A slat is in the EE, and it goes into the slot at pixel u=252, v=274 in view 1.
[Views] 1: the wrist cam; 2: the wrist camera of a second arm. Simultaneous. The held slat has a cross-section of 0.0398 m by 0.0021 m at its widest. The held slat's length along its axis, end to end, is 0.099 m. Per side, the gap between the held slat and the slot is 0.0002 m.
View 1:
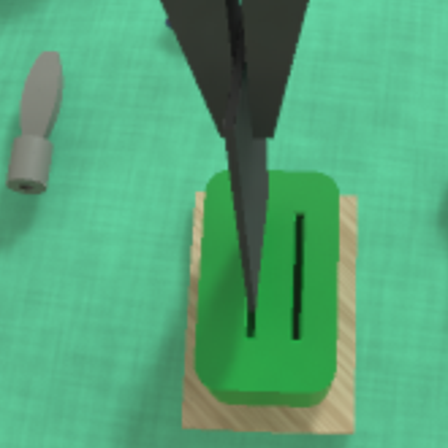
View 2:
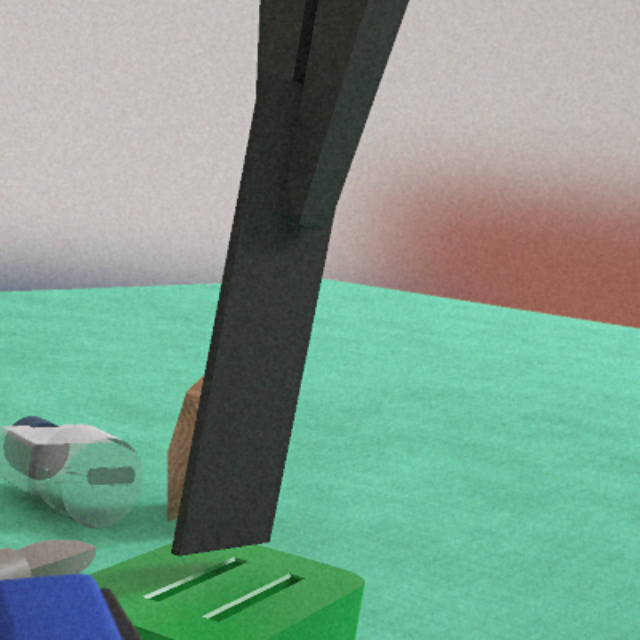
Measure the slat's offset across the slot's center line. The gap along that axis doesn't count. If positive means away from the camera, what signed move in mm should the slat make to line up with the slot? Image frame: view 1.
-5.4 mm
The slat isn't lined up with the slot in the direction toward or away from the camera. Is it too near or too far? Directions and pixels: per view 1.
Too far
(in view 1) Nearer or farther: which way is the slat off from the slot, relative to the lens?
Farther
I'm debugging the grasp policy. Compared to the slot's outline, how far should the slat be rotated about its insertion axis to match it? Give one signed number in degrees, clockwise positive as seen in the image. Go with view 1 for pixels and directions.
-3°
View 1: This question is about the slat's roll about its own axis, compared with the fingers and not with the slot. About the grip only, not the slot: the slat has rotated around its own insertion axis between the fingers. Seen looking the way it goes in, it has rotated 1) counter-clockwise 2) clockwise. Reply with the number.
2
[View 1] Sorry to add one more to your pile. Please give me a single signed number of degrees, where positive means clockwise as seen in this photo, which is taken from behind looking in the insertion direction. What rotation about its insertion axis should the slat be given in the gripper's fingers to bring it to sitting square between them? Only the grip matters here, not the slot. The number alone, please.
-2
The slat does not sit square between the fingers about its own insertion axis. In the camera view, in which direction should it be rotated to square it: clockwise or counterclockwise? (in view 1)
Counterclockwise
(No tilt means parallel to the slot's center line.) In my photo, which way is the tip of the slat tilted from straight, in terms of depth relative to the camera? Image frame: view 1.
Toward the camera
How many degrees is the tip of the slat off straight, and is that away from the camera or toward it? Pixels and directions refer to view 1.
6°, toward the camera
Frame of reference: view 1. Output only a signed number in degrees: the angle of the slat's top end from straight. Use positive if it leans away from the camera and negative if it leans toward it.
6
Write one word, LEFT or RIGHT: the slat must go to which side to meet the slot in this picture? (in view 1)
LEFT
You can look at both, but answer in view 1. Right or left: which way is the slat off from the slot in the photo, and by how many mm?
Right, 2.9 mm
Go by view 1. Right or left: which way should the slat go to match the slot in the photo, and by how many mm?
Left, 2.9 mm
